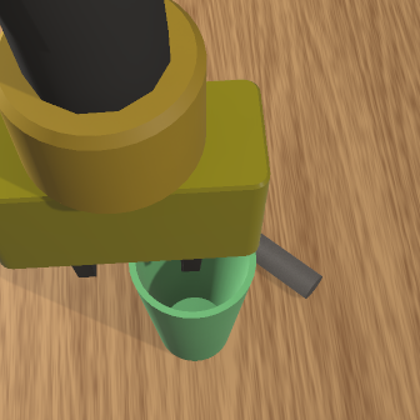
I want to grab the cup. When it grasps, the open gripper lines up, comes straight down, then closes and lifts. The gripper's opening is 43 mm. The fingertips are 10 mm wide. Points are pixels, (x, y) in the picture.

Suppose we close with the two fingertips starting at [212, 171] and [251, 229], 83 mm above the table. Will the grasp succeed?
No.
